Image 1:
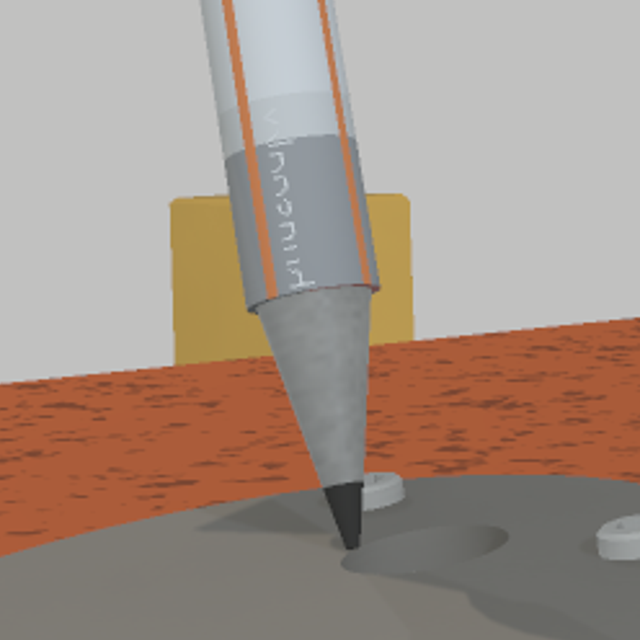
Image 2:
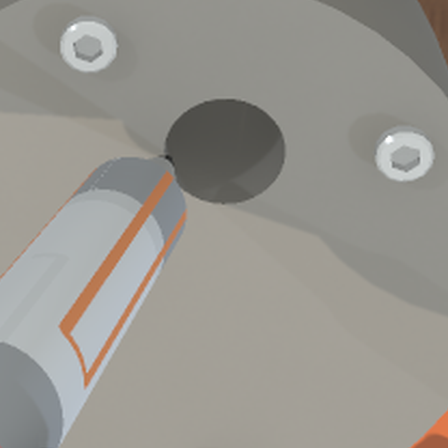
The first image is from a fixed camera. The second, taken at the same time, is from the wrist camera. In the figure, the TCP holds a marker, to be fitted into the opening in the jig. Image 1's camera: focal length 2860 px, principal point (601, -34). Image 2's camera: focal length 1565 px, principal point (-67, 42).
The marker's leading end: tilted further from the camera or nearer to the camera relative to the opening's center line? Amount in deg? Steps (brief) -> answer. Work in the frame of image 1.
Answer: If it were straight, the marker would be seen about 76° from end-on
It's seen about 94° from end-on
Its back end leans 94 - 76 = 18° further from the camera, so its leading end points nearer to the camera
Answer: 18° nearer
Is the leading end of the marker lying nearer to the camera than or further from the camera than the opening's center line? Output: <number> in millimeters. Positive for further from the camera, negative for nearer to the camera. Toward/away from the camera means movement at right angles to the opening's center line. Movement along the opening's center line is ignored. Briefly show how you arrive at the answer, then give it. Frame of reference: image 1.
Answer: Image 1: leading end at (353, 548), opening at (425, 549)
Image 2: leading end at (167, 160), opening at (224, 152)
Let g be the gap along the axis, d the offset away from image 1's camera, and s the offset to the right in image 1
s ≈ -6.0 mm
In image 1 it looks 1.1 mm out along the axis: 0.97 g + 0.24 d = 1.1
In image 2 it looks 0.5 mm out along the axis: 0.48 g - 0.75 d - 0.46 s = 0.5
Solving: g = 0.3 mm, d = 3.2 mm
Answer: 3.2
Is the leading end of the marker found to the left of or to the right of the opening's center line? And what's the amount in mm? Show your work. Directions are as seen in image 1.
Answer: Leading end at (353, 548), opening at (425, 549)
Gap along the axis ≈ 0.3 mm
Pushed straight in, it lands at (353, 552)
Its miss has a component of 71.2 px to the left
Scale that way ≈ 11.95 px/mm
Offset = 71.2 / 11.95 = 6.0 mm
Answer: 6.0 mm left
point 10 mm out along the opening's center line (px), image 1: (407, 432)
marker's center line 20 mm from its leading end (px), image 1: (316, 316)
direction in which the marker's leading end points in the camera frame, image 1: [0.18, 0.95, -0.25]
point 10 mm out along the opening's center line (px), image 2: (228, 194)
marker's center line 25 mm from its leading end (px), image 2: (125, 218)
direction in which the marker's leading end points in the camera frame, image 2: [0.32, -0.18, 0.93]
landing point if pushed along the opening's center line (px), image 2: (167, 158)
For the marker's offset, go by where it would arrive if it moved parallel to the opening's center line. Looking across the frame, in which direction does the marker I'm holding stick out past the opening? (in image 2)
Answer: To the left.
